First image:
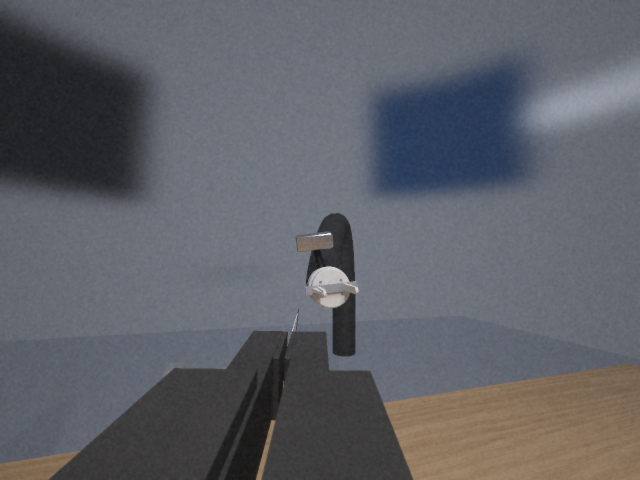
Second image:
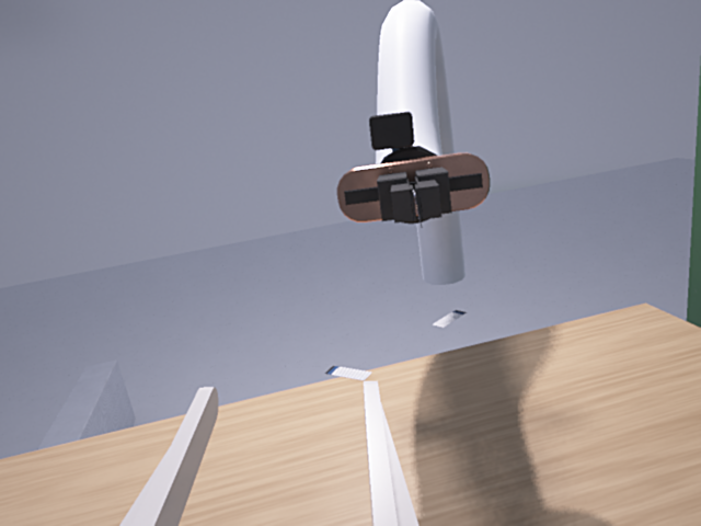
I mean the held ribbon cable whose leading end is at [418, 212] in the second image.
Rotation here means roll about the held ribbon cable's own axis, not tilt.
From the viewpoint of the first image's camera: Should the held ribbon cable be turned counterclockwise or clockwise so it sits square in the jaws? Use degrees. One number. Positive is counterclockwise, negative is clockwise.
5

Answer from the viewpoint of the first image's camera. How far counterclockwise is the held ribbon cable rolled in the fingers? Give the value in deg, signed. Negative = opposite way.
-5

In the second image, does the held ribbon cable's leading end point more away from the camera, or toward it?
toward
